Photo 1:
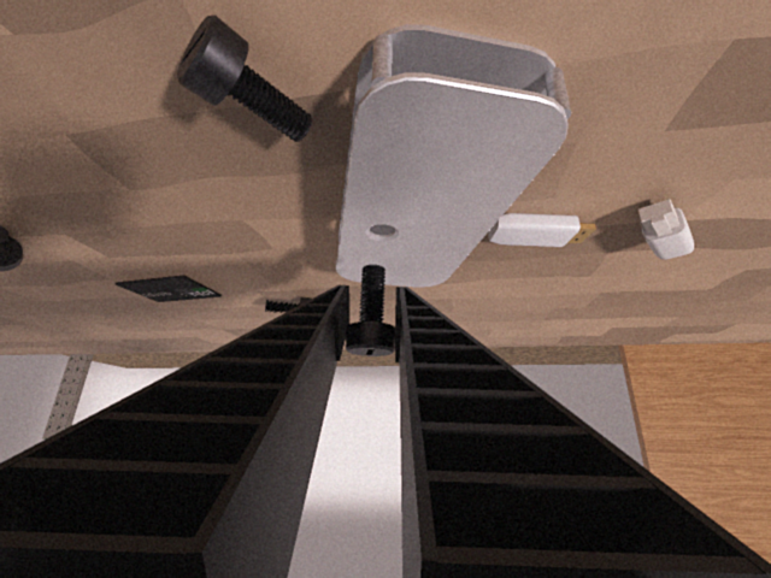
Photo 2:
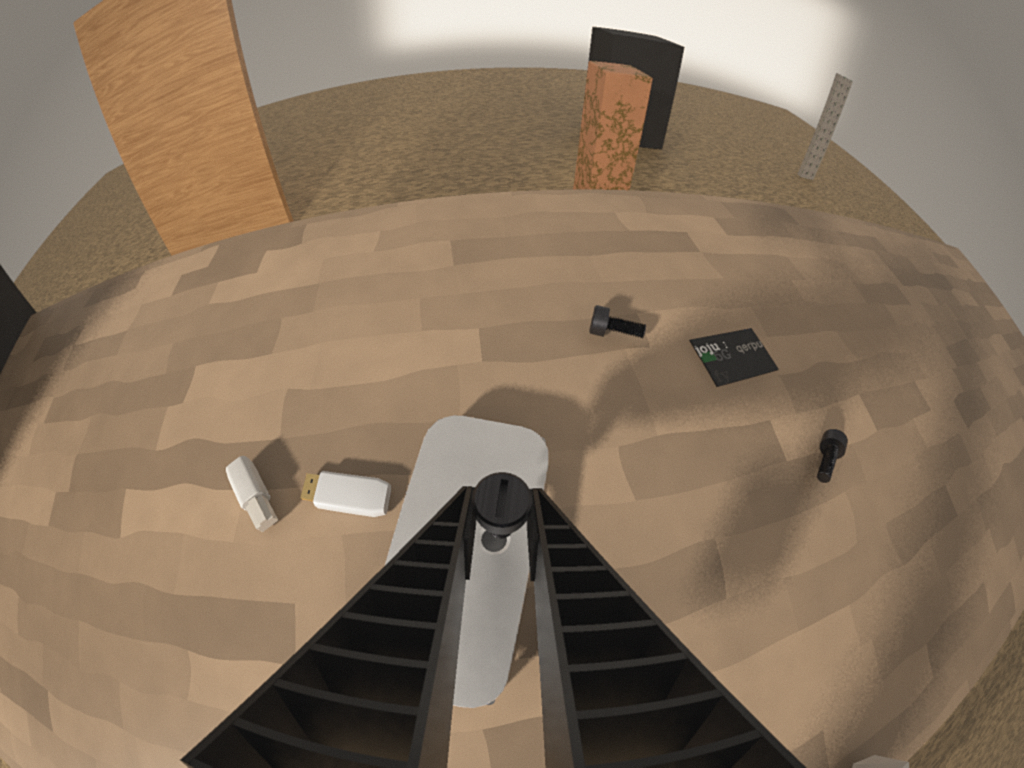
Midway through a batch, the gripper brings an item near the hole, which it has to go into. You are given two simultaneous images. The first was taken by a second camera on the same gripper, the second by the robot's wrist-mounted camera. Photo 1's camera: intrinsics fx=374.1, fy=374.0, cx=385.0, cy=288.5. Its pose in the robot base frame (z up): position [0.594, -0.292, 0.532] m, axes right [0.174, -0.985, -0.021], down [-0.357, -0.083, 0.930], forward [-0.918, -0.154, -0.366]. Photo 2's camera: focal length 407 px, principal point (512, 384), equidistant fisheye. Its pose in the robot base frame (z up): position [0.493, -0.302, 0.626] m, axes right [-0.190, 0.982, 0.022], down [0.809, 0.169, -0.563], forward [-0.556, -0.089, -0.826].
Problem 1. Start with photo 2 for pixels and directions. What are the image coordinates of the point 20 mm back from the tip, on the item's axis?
(501, 511)

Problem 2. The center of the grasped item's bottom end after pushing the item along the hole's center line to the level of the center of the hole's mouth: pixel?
(501, 536)

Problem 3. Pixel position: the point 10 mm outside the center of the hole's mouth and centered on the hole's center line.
(493, 533)

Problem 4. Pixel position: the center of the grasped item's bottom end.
(501, 527)

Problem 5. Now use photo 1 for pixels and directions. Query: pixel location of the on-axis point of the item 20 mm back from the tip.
(371, 315)

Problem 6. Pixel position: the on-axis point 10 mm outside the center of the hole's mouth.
(381, 254)

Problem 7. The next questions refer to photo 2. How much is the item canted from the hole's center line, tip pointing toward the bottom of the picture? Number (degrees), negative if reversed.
1

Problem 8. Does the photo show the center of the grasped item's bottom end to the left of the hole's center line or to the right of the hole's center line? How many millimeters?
right, 3.2 mm

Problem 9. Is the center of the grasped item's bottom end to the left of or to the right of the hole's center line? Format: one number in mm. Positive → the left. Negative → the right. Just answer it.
-3.2

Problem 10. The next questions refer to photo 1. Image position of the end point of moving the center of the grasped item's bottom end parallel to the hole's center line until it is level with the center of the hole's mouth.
(374, 234)

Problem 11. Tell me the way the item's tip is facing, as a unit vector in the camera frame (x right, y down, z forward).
[0.03, -0.94, 0.34]

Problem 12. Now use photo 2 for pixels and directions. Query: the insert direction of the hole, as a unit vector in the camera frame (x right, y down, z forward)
[-0.02, 0.56, 0.83]

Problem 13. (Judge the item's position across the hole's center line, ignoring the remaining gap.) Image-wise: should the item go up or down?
Down

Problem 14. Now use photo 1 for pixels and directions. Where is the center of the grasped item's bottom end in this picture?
(373, 268)

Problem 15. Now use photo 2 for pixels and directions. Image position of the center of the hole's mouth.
(493, 539)

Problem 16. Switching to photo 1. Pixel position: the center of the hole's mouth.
(382, 233)
